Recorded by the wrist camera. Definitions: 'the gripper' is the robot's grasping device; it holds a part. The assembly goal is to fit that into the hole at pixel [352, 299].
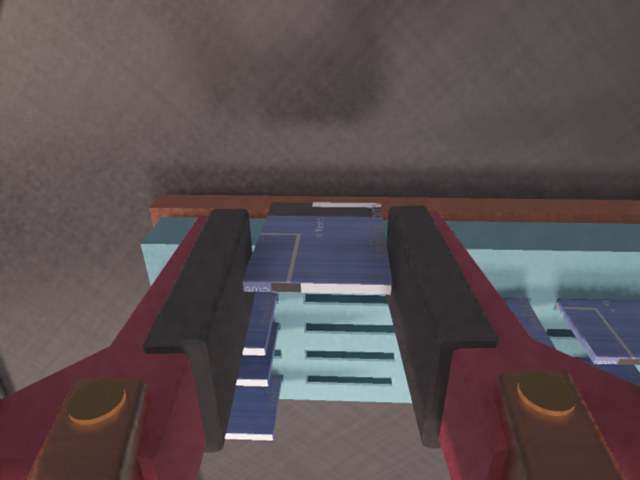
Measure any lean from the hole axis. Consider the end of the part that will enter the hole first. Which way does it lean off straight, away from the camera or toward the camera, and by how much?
Away from the camera, 2°
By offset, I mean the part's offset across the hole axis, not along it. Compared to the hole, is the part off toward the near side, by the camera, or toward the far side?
Toward the near side, 27 mm.
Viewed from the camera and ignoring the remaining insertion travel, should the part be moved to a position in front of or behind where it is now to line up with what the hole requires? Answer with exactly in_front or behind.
behind
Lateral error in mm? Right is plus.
-6 mm
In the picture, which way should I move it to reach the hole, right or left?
right
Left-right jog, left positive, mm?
-6 mm
